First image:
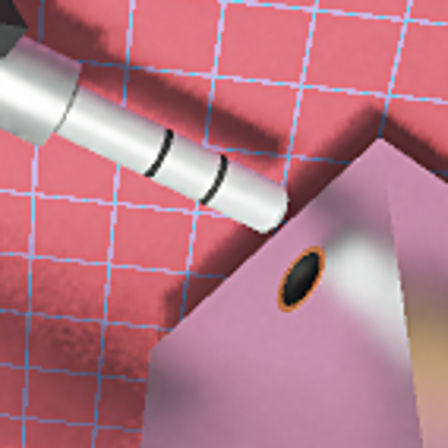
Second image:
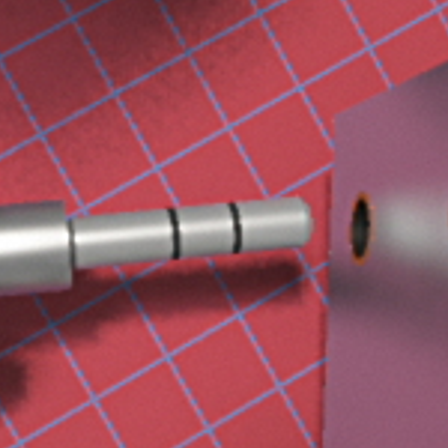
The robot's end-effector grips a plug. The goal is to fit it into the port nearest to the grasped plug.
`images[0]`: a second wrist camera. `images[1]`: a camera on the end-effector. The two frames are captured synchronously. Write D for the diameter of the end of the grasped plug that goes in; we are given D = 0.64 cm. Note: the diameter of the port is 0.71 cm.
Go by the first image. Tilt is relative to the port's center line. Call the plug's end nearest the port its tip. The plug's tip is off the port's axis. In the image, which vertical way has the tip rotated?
Up

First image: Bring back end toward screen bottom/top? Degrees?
Toward screen top, 7°

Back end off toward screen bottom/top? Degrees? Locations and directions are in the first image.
Toward screen bottom, 7°

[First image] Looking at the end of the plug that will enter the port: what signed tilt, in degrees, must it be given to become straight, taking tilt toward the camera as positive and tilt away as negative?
-4°

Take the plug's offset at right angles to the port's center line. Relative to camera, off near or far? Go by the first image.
Far

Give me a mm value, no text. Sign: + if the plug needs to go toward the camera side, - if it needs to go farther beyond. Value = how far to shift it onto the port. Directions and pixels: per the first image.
6.2

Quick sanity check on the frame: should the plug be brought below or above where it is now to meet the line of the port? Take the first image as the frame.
Below

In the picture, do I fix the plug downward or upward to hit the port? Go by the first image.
Fix it downward in the picture.
